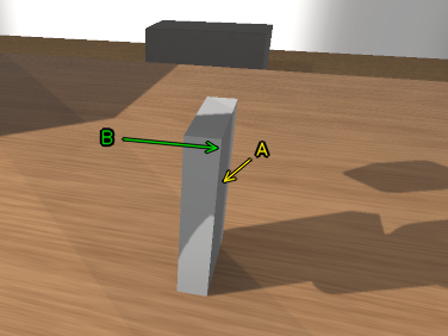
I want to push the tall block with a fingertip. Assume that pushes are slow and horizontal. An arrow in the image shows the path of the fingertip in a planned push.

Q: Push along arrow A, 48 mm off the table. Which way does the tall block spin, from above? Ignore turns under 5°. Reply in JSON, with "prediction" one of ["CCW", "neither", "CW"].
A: {"prediction": "neither"}
